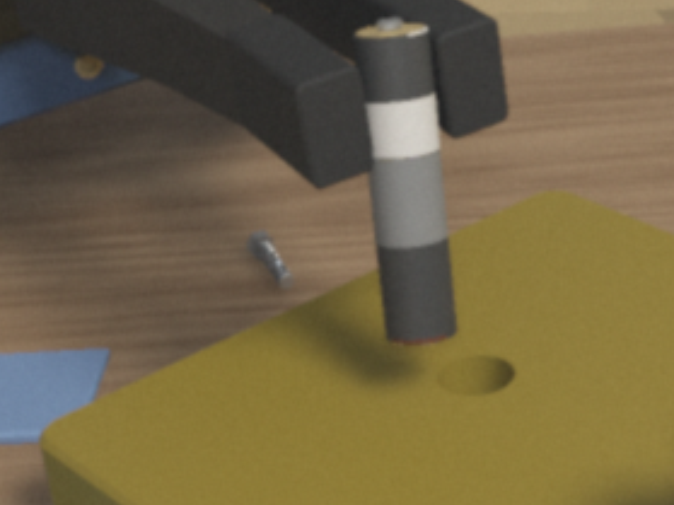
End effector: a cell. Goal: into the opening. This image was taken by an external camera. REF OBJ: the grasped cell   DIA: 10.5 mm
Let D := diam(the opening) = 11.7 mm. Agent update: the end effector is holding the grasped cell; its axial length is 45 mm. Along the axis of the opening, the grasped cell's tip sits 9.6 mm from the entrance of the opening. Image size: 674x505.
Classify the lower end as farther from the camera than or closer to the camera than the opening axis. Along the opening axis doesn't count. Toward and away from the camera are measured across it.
closer

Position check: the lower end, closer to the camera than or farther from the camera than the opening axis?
closer

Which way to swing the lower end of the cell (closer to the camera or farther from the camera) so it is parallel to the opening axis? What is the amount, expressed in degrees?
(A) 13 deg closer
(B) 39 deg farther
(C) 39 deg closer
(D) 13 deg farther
D

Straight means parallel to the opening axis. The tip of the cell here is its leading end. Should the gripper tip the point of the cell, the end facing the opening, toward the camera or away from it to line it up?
Away from it

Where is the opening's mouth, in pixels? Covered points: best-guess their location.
(476, 375)

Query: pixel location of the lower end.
(421, 336)

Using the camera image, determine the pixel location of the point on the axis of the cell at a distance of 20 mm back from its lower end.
(407, 201)

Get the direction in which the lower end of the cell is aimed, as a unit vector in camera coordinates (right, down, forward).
[0.10, 0.93, 0.34]

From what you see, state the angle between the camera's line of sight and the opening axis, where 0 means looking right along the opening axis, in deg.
59

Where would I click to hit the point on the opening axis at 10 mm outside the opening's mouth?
(471, 316)

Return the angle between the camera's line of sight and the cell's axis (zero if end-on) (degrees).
73

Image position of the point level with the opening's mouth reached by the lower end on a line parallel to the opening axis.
(427, 392)
